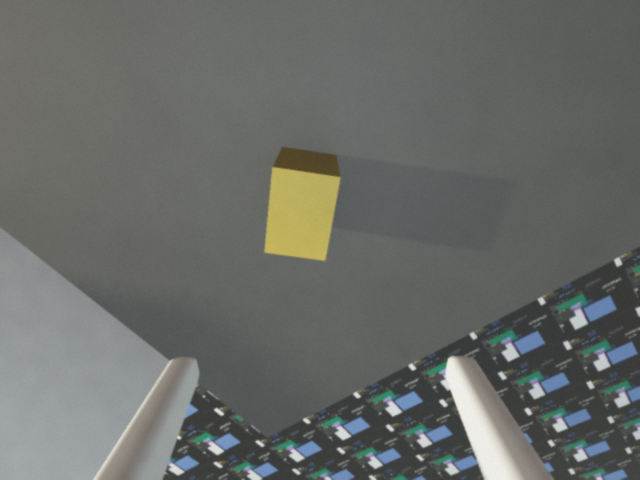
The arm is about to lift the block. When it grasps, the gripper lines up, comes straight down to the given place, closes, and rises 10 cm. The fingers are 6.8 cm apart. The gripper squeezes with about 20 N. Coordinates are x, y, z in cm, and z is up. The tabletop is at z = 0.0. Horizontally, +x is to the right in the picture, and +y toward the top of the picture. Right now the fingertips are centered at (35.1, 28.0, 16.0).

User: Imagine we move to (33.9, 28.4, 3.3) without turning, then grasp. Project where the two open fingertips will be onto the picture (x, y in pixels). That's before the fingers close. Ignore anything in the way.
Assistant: (244, 199) and (359, 198)

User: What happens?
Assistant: It's held firmly, and lifts cleanly.

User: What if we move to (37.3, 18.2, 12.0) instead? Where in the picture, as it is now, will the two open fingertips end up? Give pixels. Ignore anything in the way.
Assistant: (296, 453) and (433, 452)

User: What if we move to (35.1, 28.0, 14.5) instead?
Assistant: (212, 330) and (431, 329)

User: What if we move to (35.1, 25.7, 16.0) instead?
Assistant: (209, 423) and (434, 422)

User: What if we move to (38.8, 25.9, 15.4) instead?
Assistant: (331, 405) and (548, 405)

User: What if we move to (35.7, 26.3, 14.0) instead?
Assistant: (240, 361) and (437, 360)

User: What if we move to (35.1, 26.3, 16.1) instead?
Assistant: (206, 413) and (438, 412)

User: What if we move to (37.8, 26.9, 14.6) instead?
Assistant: (301, 361) and (513, 360)
